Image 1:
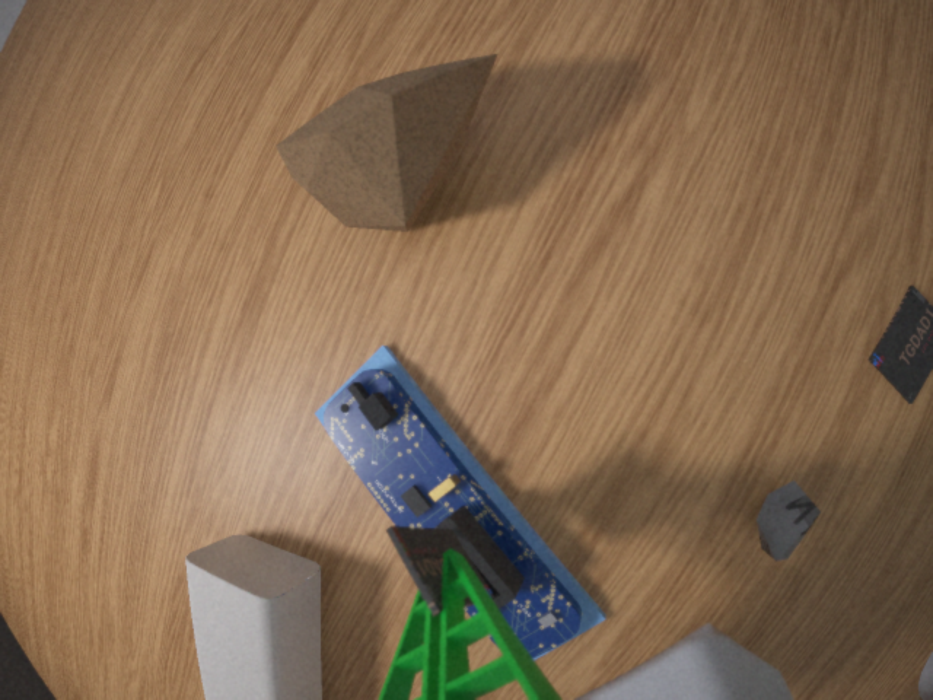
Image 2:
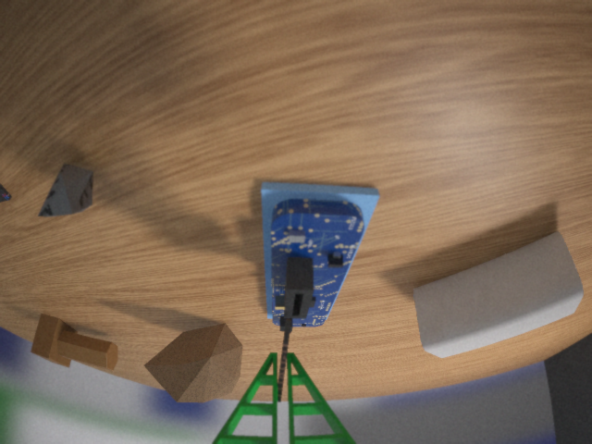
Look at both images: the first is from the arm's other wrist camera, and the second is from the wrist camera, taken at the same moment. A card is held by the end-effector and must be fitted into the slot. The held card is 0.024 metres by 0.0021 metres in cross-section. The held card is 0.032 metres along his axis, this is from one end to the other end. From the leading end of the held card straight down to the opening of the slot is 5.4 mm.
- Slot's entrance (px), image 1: [471, 566]
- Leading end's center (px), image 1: [470, 564]
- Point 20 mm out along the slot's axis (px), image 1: [448, 596]
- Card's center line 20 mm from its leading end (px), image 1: [436, 567]
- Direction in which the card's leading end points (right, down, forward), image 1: [0.43, 0.34, 0.84]
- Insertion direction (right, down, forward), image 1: [0.30, 0.01, 0.95]
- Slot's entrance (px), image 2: [297, 305]
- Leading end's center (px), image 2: [289, 319]
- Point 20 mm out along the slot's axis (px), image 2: [297, 353]
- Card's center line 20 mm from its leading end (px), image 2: [282, 366]
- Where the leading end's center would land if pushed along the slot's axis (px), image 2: [289, 307]
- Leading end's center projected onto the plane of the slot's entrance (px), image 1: [475, 557]

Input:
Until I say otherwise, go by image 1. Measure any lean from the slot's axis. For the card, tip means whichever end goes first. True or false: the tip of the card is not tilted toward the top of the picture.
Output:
True

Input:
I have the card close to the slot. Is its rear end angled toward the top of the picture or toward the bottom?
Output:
Top

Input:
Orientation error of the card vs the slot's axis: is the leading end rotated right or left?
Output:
Right

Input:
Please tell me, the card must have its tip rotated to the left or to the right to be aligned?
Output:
To the left.

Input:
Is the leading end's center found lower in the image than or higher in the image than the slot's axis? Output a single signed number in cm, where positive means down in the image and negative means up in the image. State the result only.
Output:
-0.3

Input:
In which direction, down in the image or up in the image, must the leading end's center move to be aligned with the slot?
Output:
Down

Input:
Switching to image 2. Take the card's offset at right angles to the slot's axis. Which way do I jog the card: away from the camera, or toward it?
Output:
toward

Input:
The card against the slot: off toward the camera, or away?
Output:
away
